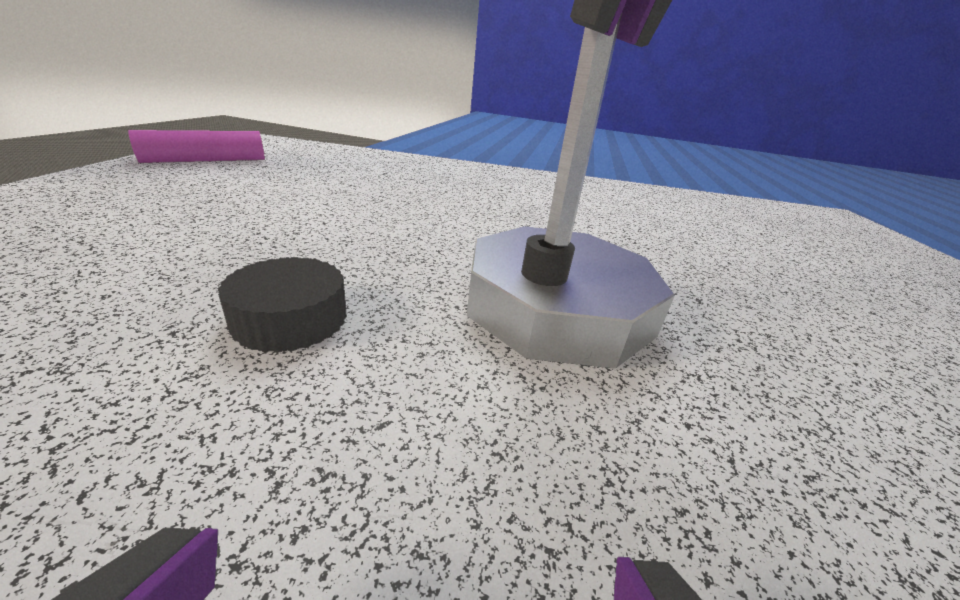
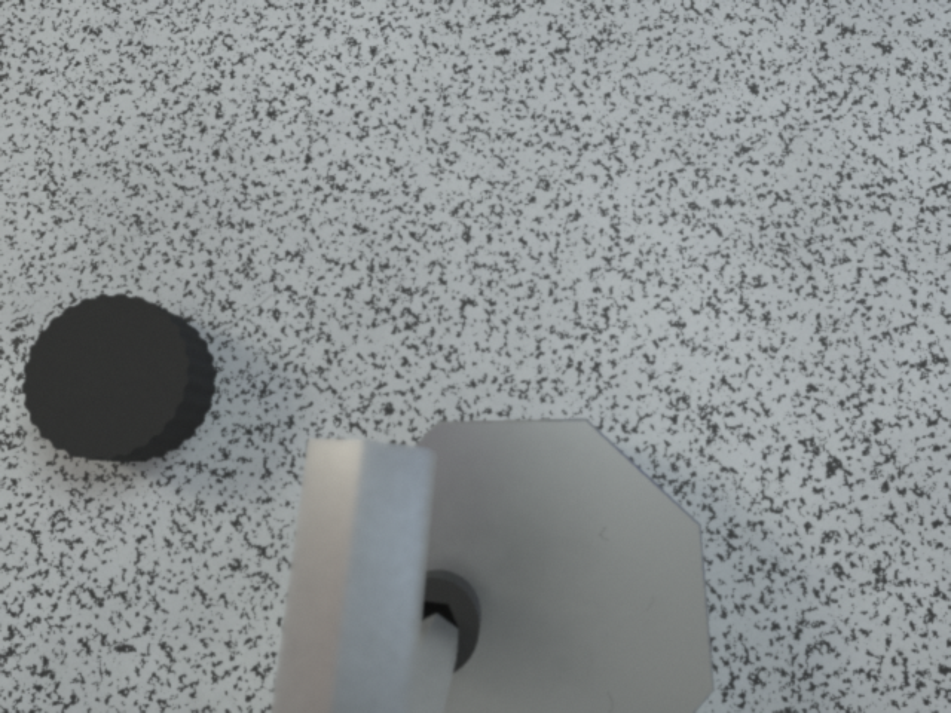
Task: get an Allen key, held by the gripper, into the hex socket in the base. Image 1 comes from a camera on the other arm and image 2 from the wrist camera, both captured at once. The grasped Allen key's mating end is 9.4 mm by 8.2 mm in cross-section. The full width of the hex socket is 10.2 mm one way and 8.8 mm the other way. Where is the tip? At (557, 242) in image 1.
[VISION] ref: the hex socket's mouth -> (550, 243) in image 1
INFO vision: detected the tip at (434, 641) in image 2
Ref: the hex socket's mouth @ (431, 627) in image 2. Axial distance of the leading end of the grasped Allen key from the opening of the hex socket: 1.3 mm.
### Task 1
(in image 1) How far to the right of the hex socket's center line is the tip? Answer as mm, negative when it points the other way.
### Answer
2
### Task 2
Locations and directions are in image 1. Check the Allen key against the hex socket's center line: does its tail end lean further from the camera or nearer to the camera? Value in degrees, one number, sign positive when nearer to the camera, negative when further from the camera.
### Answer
-1
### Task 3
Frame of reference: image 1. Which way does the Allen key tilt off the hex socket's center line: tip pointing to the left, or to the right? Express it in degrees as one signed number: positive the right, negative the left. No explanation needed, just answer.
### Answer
1
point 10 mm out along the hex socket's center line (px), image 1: (556, 216)
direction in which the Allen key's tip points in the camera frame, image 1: [-0.10, 0.86, 0.50]
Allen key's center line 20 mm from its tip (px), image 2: (423, 668)
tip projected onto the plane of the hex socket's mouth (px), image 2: (435, 639)
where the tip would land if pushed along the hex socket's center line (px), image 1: (556, 245)
